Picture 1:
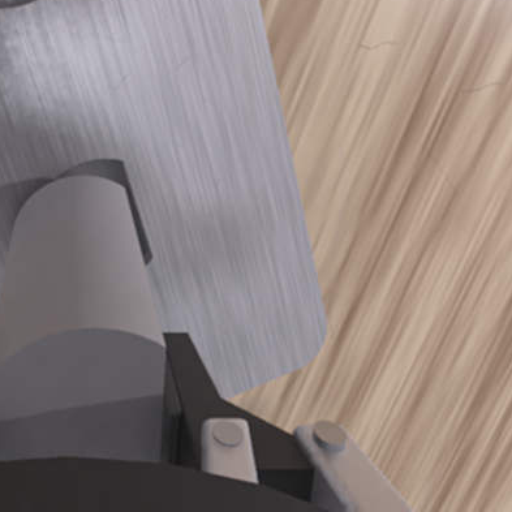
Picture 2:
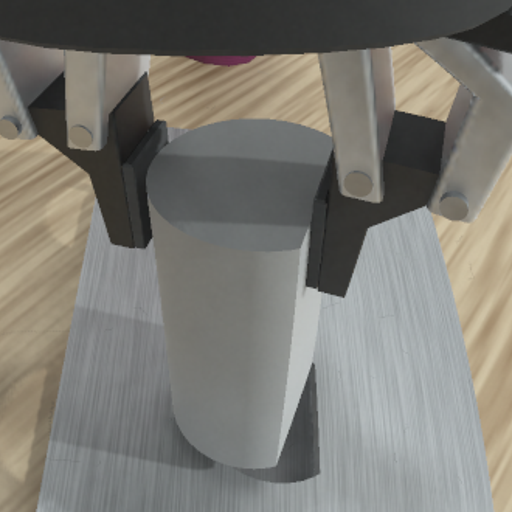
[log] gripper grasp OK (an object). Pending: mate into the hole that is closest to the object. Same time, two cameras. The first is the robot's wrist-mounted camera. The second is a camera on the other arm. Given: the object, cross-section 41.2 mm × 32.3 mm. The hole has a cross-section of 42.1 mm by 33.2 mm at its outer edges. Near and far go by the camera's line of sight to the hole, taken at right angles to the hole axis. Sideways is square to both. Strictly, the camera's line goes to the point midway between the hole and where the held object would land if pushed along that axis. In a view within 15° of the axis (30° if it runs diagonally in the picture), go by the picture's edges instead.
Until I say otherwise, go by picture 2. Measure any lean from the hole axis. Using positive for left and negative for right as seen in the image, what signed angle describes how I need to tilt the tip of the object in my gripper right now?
10°
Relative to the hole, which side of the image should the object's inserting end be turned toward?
Left
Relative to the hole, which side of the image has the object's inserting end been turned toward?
Right
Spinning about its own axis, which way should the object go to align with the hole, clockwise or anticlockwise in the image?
It should go anticlockwise.
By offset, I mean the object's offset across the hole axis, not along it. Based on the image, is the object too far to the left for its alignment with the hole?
Yes
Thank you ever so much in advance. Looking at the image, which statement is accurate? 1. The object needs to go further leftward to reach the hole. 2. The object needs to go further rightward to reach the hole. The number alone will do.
2
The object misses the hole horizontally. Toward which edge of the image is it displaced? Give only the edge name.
left
